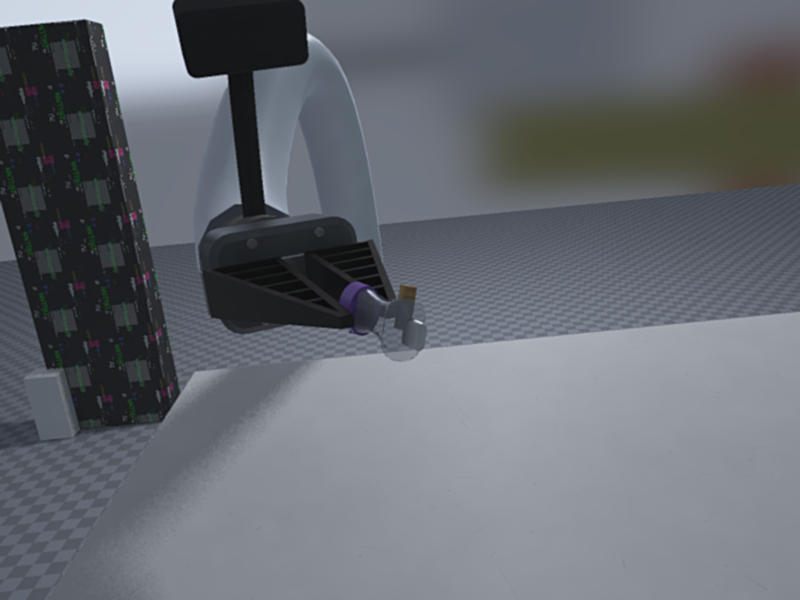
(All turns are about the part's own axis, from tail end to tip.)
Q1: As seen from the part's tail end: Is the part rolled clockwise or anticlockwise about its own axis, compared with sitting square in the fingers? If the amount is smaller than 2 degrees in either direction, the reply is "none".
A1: anticlockwise
